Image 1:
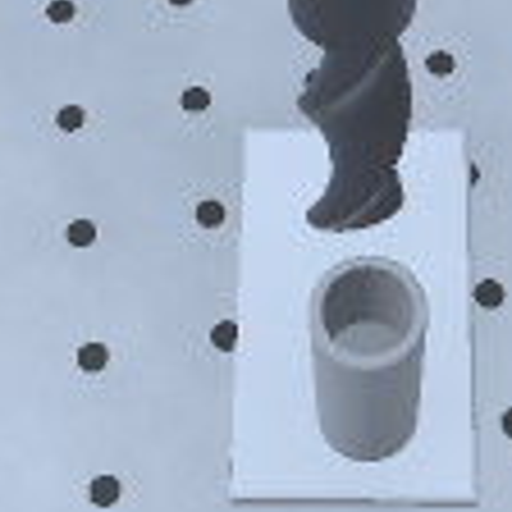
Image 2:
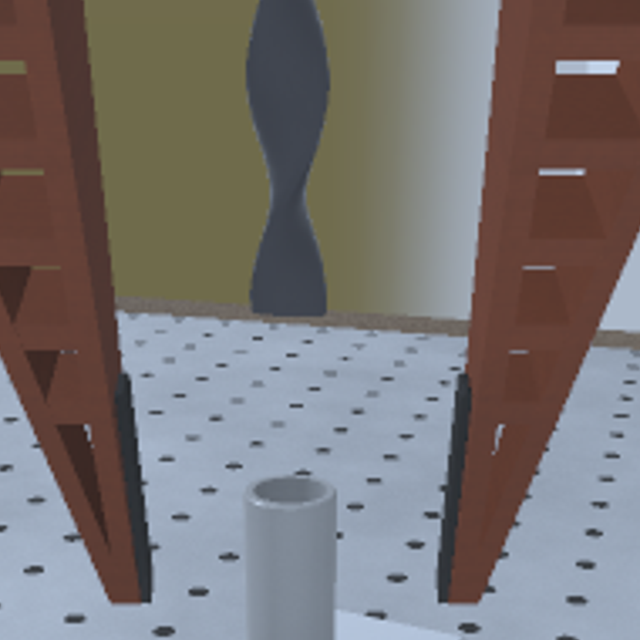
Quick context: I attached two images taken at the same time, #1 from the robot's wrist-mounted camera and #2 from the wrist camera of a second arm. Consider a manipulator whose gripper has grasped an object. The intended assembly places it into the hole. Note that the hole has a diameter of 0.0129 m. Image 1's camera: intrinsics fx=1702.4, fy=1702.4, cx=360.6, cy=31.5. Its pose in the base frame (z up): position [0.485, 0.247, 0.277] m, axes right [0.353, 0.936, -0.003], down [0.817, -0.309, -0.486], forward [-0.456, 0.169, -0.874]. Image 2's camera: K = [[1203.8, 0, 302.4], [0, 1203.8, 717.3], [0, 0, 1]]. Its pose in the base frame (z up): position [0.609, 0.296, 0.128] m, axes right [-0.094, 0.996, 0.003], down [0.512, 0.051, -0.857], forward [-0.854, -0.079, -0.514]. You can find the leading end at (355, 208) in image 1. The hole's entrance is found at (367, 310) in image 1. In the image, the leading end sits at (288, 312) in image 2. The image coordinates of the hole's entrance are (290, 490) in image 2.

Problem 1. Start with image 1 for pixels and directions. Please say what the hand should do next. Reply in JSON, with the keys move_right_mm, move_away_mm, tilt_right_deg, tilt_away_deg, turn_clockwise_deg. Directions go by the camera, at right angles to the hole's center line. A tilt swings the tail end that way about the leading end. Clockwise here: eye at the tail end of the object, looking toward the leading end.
{"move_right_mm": 1.6, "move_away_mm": -2.7, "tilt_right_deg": 0, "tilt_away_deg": 0, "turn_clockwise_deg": 0}

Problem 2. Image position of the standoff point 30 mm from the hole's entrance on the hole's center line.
(368, 226)

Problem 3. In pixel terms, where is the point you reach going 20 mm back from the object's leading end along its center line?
(354, 138)

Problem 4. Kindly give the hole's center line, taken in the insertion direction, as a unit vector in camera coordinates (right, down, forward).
[0.00, 0.49, 0.87]

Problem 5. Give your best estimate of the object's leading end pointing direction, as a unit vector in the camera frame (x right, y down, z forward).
[0.00, 0.49, 0.87]

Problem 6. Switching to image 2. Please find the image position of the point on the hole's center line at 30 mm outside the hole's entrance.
(289, 311)

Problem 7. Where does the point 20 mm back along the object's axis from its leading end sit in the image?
(288, 179)

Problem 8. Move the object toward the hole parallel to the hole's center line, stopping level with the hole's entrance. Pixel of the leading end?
(289, 483)

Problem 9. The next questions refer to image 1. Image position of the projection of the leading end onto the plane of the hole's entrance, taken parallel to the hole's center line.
(356, 292)
